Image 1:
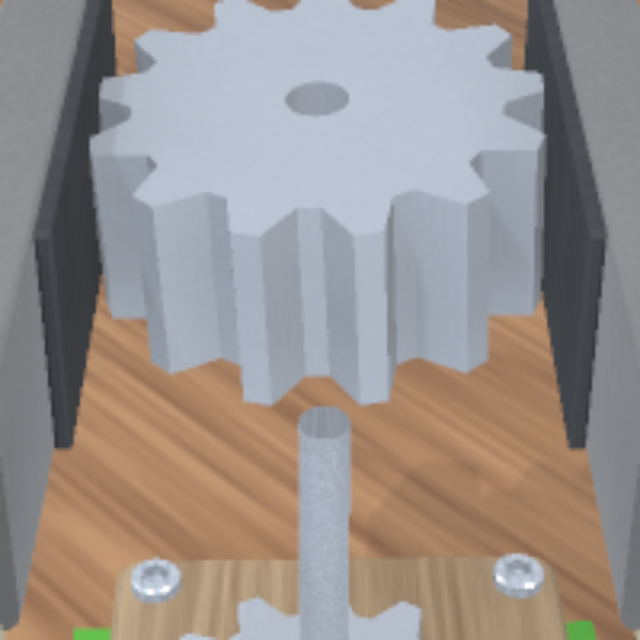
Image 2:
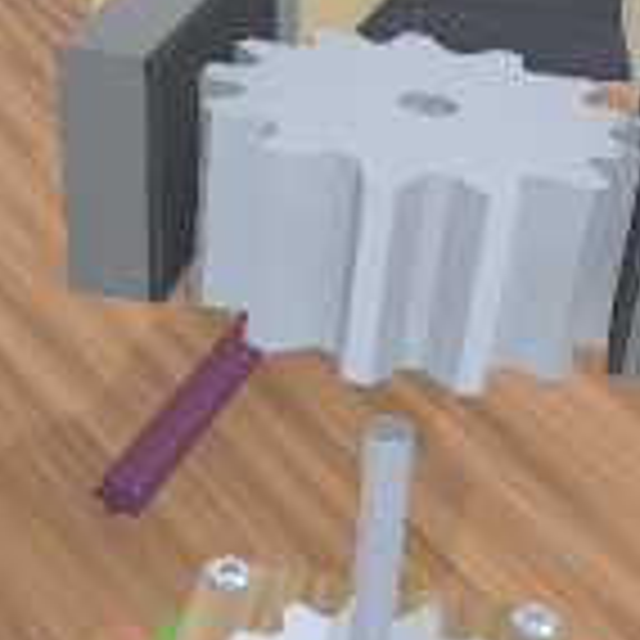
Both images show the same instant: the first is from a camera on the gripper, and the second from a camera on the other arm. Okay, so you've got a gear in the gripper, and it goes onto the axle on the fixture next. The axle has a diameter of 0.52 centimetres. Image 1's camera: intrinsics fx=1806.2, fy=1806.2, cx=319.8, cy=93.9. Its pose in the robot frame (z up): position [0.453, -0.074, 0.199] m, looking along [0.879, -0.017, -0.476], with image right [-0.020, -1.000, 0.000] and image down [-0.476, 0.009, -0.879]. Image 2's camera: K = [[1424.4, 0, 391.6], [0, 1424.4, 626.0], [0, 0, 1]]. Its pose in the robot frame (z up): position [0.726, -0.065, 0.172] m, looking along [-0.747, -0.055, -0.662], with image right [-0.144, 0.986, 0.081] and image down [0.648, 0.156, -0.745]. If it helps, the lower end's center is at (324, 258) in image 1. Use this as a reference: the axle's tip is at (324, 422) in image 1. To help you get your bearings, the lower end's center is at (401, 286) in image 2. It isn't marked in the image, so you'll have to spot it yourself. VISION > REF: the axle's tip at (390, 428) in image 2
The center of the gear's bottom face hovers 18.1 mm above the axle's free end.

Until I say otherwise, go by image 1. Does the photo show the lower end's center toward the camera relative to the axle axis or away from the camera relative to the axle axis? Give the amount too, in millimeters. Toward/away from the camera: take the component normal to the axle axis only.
2 mm away
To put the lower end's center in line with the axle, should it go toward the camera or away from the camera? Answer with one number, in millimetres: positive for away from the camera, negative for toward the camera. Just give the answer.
-2
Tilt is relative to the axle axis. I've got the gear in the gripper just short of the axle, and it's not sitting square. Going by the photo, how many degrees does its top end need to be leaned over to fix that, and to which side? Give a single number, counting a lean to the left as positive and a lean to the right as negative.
-2°
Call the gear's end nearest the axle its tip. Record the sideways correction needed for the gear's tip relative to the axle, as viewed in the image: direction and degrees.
Left, 2°
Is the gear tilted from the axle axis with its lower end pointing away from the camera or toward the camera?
away
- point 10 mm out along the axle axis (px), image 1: (324, 340)
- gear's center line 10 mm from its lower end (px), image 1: (320, 172)
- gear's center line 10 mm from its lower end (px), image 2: (415, 189)
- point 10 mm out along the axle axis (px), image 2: (398, 347)
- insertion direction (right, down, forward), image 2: [-0.08, 0.75, 0.66]
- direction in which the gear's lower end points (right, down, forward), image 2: [-0.13, 0.78, 0.62]
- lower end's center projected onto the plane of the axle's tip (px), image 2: (387, 438)
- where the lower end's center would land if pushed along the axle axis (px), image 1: (324, 409)
